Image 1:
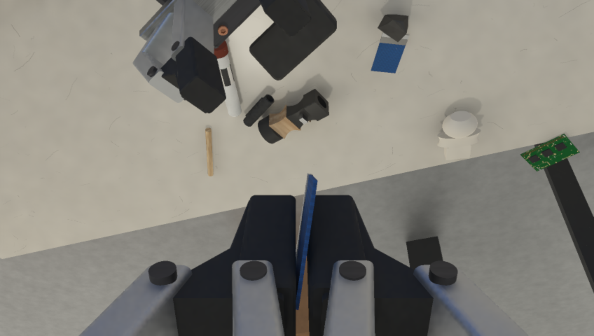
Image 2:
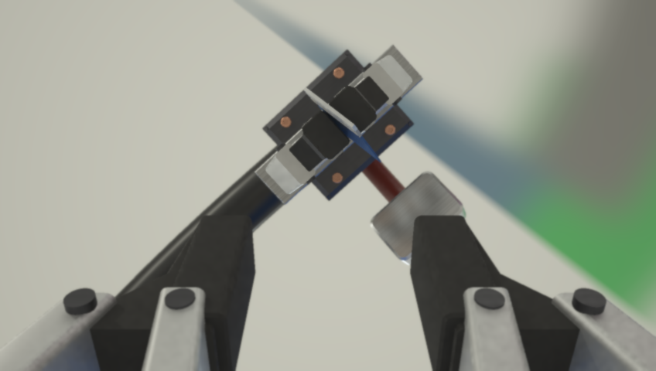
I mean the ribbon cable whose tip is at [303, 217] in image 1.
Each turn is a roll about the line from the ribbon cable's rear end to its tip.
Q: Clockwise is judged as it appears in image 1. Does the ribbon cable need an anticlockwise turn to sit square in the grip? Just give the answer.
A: Yes

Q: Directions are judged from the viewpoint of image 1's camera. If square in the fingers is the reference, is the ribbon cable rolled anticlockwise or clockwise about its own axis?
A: Clockwise

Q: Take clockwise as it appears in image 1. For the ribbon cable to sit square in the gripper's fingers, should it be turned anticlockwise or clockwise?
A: Anticlockwise

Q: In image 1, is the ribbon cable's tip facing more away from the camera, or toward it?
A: Away
